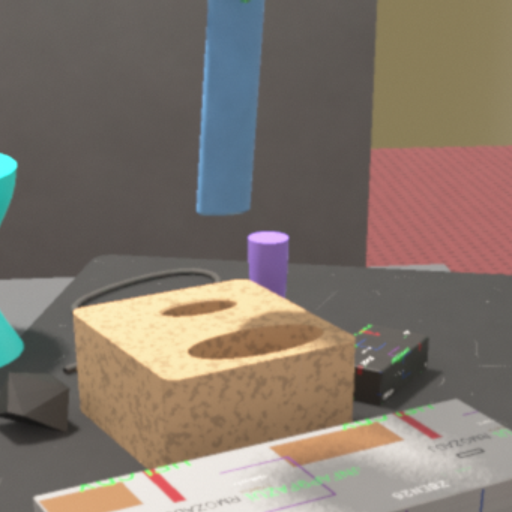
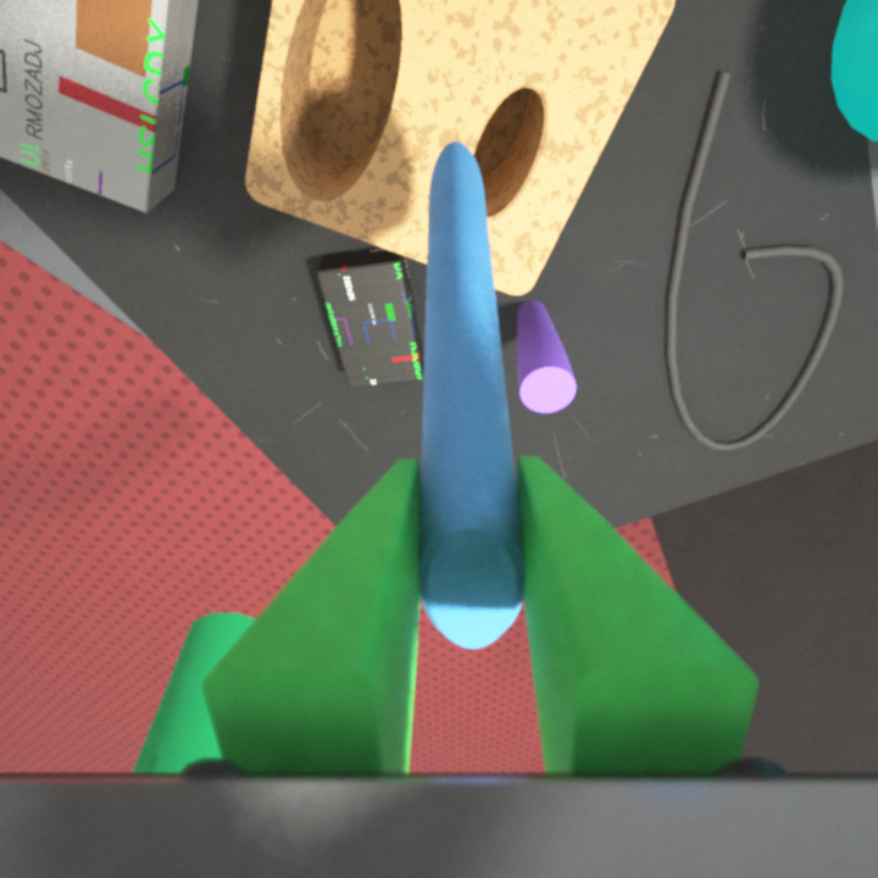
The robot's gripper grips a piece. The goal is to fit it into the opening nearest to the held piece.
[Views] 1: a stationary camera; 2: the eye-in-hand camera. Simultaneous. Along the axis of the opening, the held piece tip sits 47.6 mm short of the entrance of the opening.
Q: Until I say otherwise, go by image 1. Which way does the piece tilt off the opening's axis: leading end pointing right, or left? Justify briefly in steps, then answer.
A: Leading end at [223, 212]
50 mm back along its center line: [230, 95]
If it were straight, that would be at [221, 97]
The difference has a component of 9.4 px right
At about 2.31 px/mm, that's 9.4 / 2.31 = 4.1 mm
Its back end leans asin(4.1 / 50) = 5° that way, so its leading end points left
Answer: left
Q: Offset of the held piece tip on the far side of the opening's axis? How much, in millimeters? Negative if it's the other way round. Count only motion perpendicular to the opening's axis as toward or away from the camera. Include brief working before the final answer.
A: Image 1: leading end at [223, 212], opening at [199, 307]
Image 2: leading end at [457, 212], opening at [504, 157]
Let g be the gap along the axis, d the offset away from image 1's camera, and s the offset to the right in image 1
s ≈ 11.9 mm
In image 1 it looks 41.9 mm out along the axis: 0.95 g + 0.33 d = 41.9
In image 2 it looks 8.3 mm out along the axis: 0.26 g + 0.89 d + 0.37 s = 8.3
Solving: g = 47.4 mm, d = -9.5 mm
Answer: -9.5
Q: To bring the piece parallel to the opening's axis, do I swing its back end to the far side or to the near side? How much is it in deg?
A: near side, 7°
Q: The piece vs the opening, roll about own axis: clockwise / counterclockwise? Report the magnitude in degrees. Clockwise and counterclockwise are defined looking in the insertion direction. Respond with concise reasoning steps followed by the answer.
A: Across its leading end, its midline runs from [213, 210] to [233, 214]
Matched to the opening, that would run from [217, 210] to [230, 214]
So it's rolled about 23° counterclockwise
Answer: counterclockwise, 23°
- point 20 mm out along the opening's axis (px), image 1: [198, 266]
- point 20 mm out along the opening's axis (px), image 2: [509, 176]
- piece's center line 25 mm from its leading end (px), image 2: [459, 265]
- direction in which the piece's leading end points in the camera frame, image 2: [0.00, -0.74, 0.67]
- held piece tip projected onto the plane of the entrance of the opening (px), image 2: [456, 160]
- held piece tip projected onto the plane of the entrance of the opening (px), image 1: [225, 313]
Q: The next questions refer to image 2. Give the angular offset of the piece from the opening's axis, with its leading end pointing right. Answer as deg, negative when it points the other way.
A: -1
